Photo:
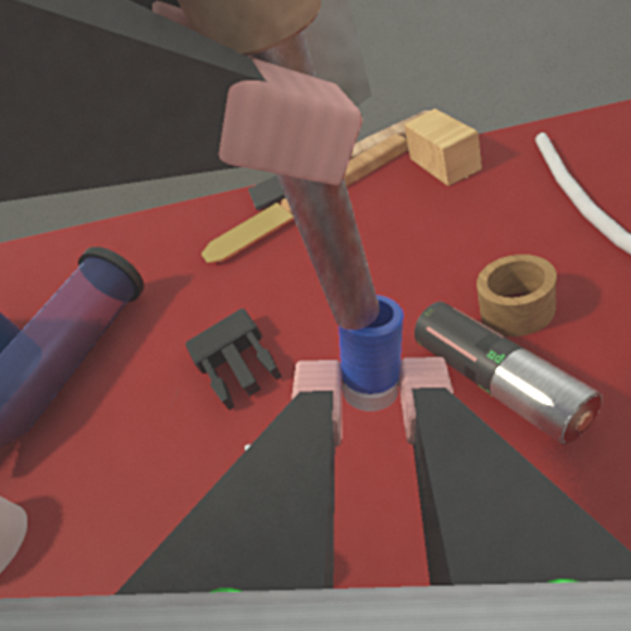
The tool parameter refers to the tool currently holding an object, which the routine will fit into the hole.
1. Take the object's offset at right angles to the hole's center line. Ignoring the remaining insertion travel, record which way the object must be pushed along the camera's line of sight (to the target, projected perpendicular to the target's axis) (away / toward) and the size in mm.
Away, 1.2 mm
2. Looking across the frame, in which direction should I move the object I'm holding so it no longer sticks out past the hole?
To the right.
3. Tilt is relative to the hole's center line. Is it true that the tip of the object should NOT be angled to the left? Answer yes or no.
no
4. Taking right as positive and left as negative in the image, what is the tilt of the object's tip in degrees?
11.7°
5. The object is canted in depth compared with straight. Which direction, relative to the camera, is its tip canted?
Away from the camera
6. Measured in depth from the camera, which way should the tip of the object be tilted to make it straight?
Toward the camera
